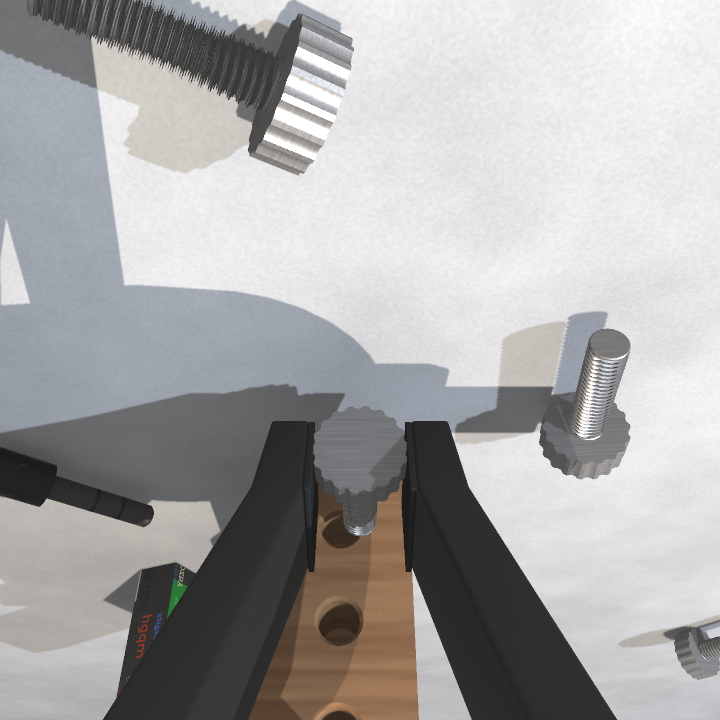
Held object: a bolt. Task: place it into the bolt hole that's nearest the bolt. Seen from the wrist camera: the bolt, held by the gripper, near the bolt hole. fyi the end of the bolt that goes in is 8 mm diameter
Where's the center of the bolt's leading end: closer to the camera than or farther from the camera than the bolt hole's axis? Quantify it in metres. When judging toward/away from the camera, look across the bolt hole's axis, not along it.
farther, 0.0004 m

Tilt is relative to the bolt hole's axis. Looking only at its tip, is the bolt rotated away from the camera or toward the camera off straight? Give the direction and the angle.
Away from the camera, 2°

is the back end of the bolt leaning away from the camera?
no

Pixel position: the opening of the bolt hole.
x=340, y=526

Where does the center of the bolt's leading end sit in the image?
x=360, y=521

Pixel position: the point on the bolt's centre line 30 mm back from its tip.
x=359, y=463

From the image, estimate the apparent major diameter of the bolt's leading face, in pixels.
32 px

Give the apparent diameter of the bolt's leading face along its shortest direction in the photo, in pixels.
30 px

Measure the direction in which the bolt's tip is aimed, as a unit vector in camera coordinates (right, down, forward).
[0.00, 0.58, 0.82]

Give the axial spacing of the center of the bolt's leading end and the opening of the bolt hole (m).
0.0019 m

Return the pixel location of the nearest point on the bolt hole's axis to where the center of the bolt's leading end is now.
x=340, y=523

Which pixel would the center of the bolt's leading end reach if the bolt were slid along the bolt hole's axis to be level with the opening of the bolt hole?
x=360, y=524
